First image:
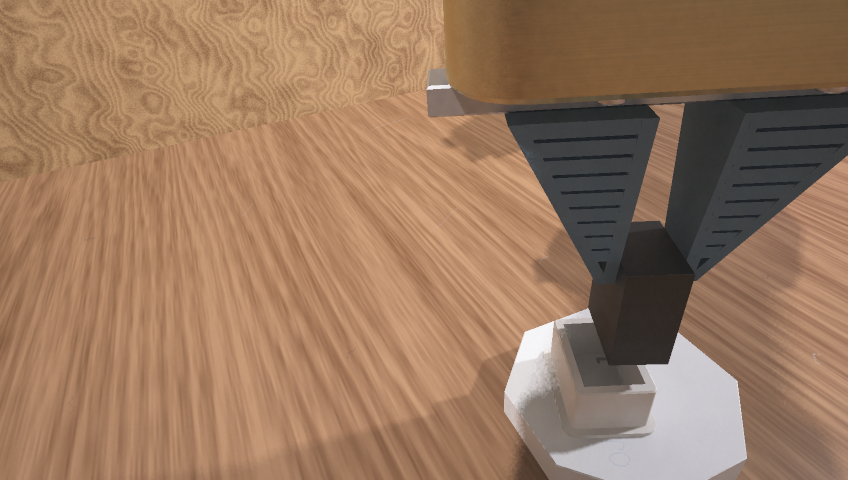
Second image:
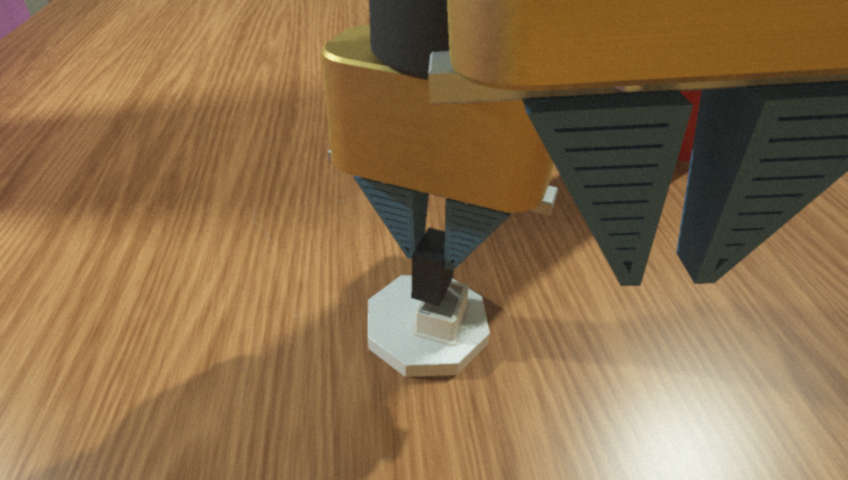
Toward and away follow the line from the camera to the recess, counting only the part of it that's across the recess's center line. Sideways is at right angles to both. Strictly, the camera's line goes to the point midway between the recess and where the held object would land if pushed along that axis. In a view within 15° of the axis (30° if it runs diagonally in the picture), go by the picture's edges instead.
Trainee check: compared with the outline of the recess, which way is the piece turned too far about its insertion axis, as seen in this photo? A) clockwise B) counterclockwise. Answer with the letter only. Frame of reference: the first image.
A
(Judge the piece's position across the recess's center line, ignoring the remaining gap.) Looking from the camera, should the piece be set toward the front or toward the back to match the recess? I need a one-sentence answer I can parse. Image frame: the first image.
It should be set toward the front.
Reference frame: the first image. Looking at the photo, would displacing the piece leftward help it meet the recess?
Yes
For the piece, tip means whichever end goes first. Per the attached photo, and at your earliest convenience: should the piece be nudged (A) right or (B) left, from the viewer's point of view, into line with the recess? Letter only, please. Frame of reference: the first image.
B
